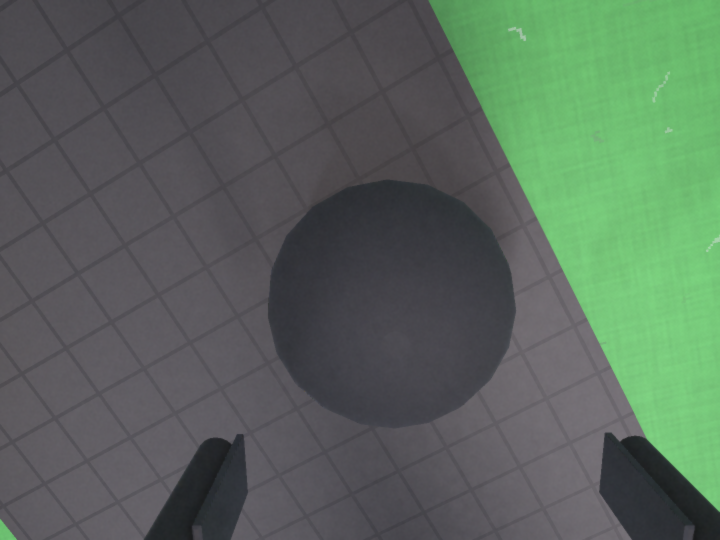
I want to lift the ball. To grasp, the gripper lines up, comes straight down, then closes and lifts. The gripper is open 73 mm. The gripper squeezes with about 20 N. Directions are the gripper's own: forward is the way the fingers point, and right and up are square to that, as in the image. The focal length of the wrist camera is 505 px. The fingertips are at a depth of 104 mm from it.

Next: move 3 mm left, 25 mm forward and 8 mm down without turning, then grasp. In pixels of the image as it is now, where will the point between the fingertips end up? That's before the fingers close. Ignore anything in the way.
(398, 433)

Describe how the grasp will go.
A finger catches its edge, and pushes it aside.

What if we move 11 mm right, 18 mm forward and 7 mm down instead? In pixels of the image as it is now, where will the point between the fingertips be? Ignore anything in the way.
(460, 444)

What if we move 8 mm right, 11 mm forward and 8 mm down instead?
(451, 466)
